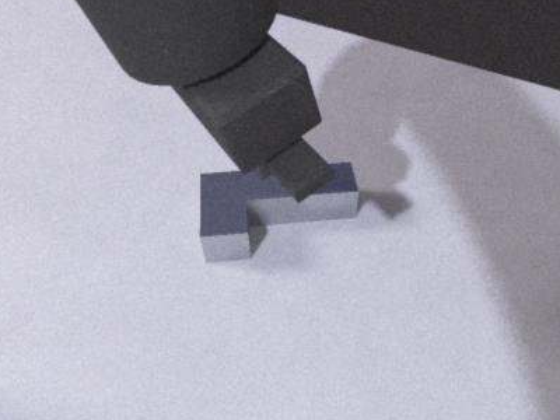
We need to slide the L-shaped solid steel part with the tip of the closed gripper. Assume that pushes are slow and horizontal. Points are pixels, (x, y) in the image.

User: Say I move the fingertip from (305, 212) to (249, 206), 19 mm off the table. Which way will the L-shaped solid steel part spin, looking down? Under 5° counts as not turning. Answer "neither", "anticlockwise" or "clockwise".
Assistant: neither
